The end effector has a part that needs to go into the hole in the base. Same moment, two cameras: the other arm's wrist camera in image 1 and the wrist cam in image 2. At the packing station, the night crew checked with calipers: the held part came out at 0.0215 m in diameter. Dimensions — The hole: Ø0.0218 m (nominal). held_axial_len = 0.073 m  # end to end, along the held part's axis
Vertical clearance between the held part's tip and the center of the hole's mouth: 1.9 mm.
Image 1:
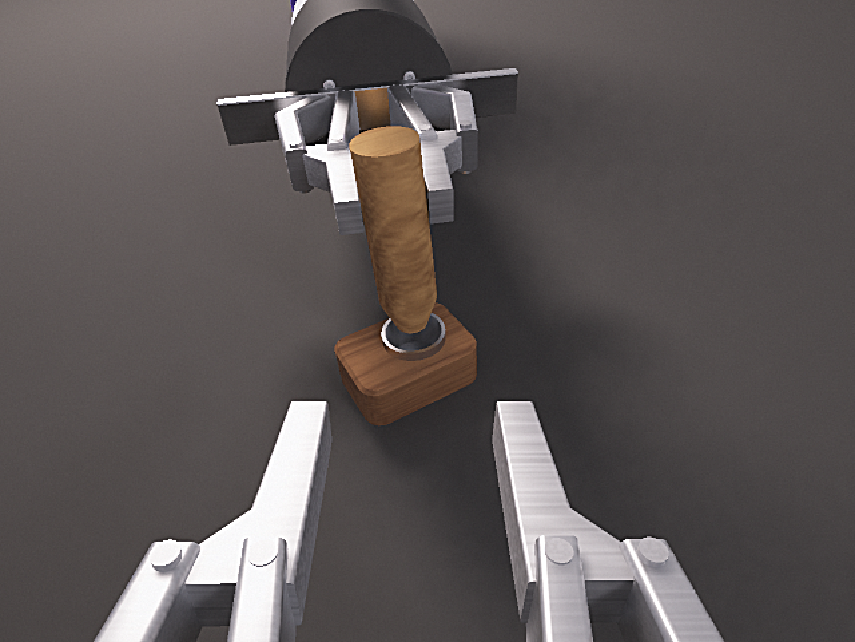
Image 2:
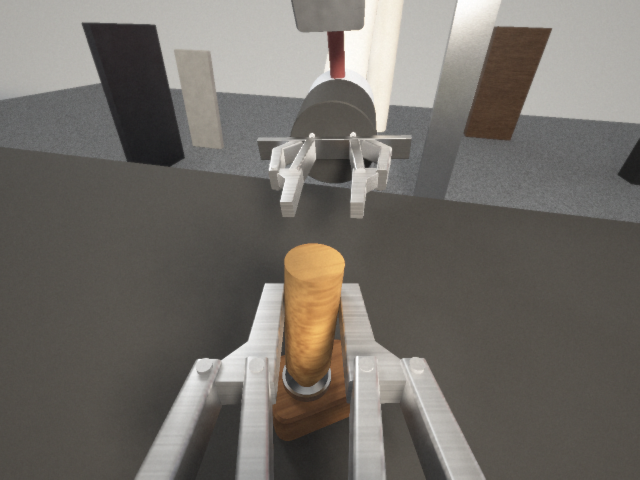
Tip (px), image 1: (412, 323)
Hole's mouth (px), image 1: (413, 330)
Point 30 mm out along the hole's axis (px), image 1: (406, 268)
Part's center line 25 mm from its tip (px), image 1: (404, 270)
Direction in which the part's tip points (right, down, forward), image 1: [0.10, 0.75, 0.65]
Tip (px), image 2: (306, 375)
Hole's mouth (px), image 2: (306, 373)
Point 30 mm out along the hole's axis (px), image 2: (307, 334)
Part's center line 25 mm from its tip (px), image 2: (309, 344)
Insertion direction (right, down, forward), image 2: [-0.03, 0.83, 0.56]
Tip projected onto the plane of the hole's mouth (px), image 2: (306, 377)
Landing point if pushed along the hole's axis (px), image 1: (412, 326)

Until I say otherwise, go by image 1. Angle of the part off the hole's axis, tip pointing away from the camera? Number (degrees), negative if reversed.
-1

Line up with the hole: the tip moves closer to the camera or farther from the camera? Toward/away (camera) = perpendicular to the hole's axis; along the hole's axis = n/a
Closer

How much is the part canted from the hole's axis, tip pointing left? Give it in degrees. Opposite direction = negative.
-2

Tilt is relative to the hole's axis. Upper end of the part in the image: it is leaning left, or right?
left
